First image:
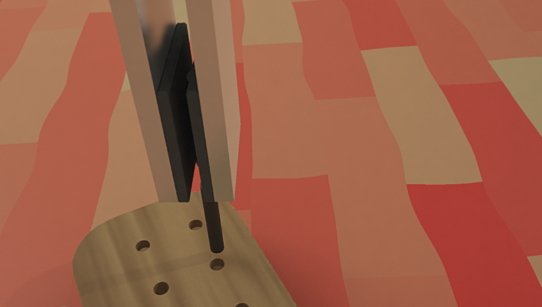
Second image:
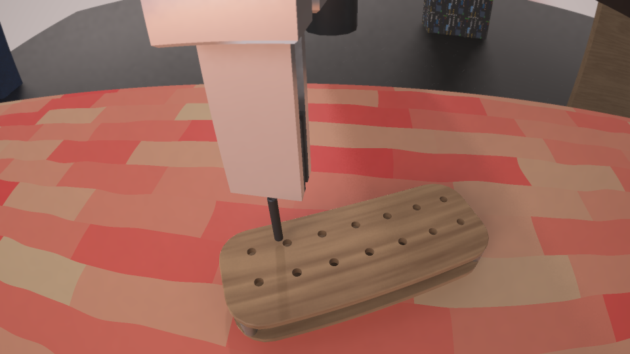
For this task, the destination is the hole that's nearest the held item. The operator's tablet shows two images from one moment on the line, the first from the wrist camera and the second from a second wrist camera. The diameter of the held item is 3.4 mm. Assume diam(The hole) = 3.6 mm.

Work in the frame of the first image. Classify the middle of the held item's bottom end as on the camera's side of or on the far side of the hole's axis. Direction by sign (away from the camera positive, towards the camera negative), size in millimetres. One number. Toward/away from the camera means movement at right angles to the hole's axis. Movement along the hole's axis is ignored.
3

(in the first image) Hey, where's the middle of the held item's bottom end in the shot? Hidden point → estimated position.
[217, 248]

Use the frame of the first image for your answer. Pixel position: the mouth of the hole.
[217, 264]

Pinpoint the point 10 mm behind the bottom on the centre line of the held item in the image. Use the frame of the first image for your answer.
[213, 221]

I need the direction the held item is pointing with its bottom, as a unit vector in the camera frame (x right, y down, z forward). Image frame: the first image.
[0.03, 0.74, 0.67]

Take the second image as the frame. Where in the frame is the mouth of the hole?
[287, 242]

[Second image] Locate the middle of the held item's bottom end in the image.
[278, 238]

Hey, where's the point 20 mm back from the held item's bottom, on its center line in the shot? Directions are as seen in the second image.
[272, 202]

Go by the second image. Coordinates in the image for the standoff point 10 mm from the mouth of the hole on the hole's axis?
[284, 226]

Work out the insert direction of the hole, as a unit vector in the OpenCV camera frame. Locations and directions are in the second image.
[0.03, 0.74, 0.67]

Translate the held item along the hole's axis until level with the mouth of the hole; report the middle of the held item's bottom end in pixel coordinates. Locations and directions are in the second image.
[279, 241]

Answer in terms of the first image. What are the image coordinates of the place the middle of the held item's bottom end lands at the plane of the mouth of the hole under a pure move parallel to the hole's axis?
[218, 253]

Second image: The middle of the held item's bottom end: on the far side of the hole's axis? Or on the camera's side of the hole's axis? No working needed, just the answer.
far side

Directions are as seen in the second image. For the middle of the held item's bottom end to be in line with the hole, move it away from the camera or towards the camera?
towards
